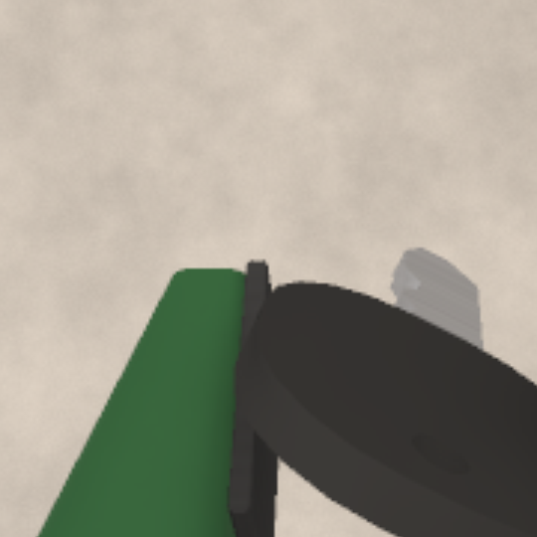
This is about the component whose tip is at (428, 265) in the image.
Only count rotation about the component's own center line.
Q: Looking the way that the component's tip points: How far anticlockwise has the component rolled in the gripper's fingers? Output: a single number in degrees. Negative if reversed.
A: -28
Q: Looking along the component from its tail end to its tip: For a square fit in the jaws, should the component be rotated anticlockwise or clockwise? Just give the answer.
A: anticlockwise
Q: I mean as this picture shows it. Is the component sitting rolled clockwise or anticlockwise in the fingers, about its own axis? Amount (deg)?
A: clockwise, 28°
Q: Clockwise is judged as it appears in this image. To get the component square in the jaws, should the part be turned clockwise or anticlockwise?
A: anticlockwise
